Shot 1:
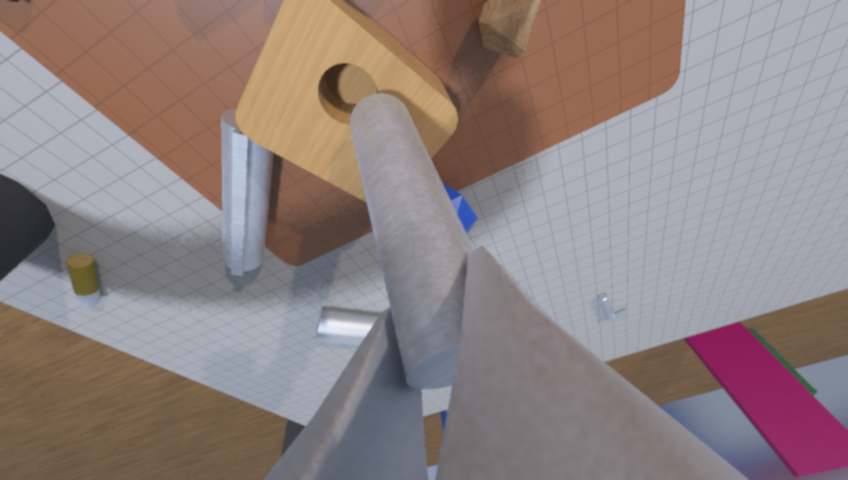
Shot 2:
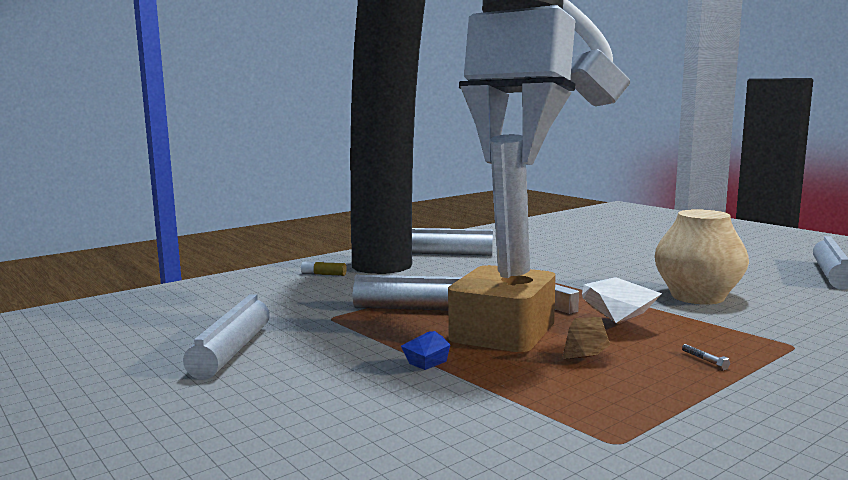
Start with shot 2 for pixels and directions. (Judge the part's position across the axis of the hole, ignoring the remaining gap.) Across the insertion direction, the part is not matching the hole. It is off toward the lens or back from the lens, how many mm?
Toward the lens, 15.7 mm.
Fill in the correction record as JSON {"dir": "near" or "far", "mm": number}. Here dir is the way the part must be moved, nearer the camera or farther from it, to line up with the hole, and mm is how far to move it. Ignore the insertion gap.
{"dir": "far", "mm": 15.7}
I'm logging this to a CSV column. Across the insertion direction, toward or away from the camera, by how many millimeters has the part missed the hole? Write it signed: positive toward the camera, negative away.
15.7
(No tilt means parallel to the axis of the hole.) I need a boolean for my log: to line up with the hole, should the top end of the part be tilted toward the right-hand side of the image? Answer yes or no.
yes
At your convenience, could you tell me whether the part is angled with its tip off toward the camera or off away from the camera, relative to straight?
Away
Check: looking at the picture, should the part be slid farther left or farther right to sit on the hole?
Farther right
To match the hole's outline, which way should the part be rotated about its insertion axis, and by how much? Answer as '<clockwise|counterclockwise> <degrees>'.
counterclockwise 8
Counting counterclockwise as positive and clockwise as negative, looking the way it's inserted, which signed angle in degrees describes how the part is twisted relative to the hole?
-8°
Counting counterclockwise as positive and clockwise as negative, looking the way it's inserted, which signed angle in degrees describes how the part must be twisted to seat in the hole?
8°
